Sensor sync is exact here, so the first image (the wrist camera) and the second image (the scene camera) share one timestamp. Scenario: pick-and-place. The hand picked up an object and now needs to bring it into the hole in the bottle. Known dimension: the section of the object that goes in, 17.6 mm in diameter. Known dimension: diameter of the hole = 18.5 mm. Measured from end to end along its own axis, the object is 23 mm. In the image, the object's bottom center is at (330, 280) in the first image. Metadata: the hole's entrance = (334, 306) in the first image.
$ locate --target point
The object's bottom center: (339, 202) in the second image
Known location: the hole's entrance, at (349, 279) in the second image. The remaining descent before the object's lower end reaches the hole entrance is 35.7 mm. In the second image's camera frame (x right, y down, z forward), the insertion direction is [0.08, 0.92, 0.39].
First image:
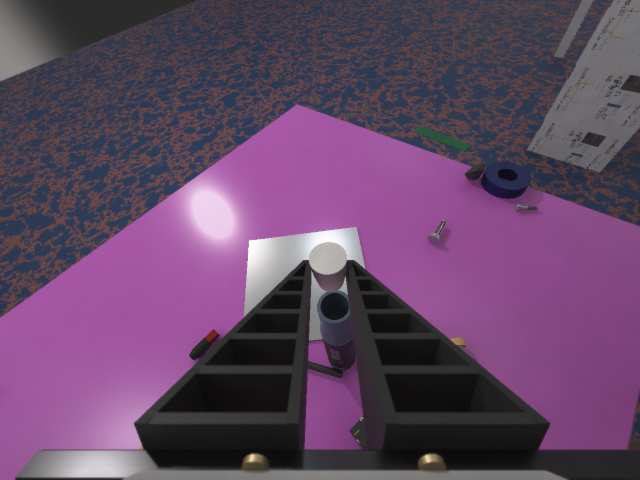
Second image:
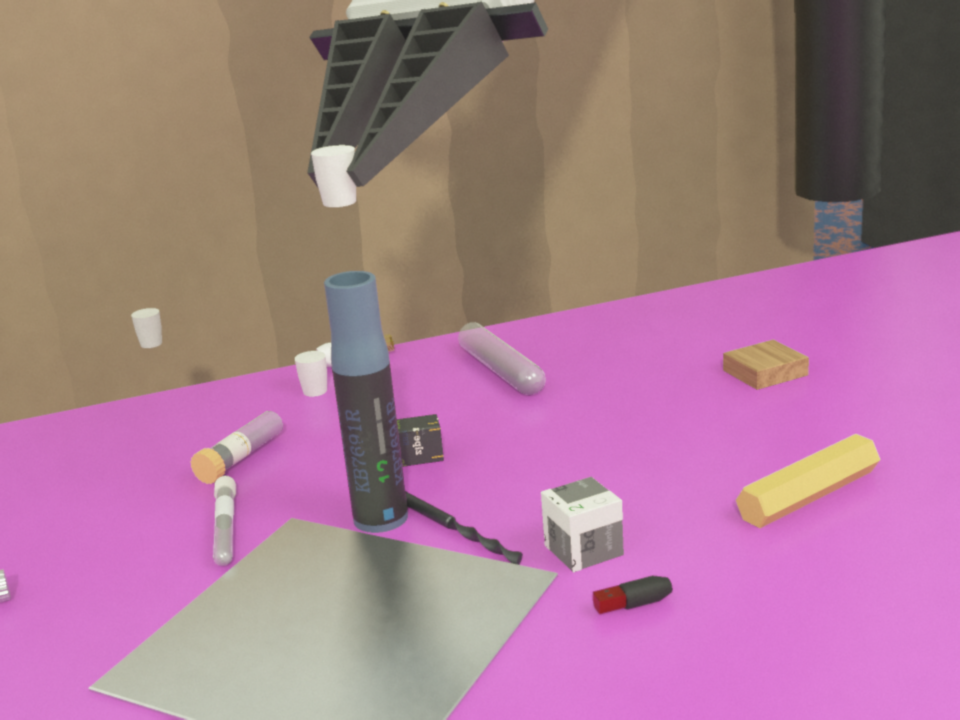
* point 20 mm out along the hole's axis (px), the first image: (332, 292)
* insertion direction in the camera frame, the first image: [0.10, 0.58, 0.81]
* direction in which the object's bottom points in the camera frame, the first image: [0.10, 0.58, 0.81]
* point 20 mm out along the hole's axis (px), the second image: (344, 236)
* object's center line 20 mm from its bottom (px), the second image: (333, 157)
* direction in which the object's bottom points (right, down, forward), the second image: [0.08, 0.92, 0.39]
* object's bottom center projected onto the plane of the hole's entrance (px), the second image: (349, 279)
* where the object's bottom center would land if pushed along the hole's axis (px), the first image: (334, 306)
